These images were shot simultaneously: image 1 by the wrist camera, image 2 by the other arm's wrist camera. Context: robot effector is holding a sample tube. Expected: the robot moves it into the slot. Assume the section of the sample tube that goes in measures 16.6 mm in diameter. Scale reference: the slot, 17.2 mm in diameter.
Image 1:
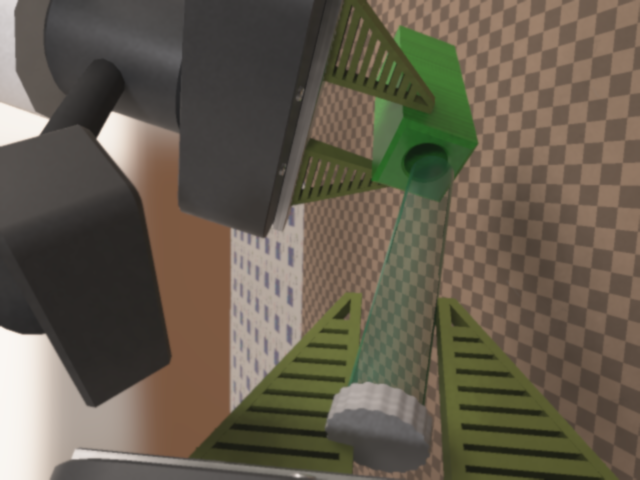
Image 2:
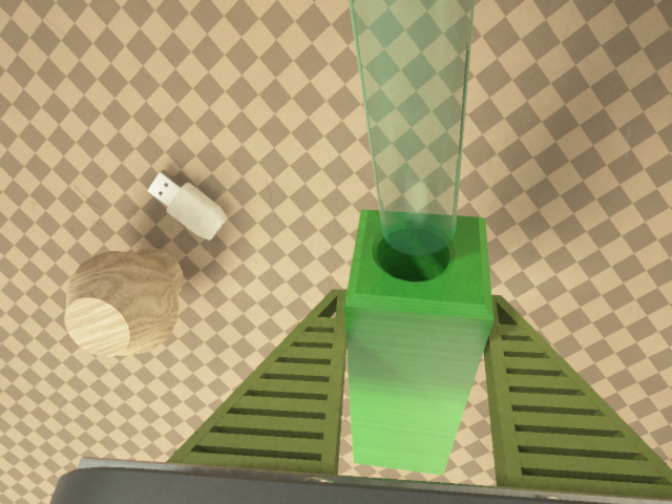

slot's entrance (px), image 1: [425, 163]
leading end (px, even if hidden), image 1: [432, 174]
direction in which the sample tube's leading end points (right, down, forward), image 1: [0.28, -0.56, 0.78]
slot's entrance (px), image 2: [413, 250]
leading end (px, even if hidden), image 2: [418, 226]
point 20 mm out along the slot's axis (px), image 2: [419, 182]
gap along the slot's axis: 5 mm
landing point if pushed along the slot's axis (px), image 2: [416, 242]
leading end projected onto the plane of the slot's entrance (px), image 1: [431, 166]
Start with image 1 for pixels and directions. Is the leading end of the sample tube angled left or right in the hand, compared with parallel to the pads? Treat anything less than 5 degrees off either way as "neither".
right
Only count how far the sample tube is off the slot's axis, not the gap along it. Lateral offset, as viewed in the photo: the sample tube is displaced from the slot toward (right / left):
Right
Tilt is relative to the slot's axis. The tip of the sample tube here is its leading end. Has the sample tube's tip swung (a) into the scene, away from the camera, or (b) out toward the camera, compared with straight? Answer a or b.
a
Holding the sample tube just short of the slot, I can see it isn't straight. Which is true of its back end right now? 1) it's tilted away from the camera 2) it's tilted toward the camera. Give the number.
2
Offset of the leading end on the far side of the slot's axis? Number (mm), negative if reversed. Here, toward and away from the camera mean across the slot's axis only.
2
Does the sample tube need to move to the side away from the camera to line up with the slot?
No
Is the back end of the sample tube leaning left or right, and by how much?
Left, 8°
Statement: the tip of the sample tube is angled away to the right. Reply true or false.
true
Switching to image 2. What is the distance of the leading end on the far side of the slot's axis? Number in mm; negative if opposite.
3
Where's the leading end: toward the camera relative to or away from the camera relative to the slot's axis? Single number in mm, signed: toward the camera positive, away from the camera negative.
-3
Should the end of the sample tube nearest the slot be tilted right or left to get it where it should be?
left
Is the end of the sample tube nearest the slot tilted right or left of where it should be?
right
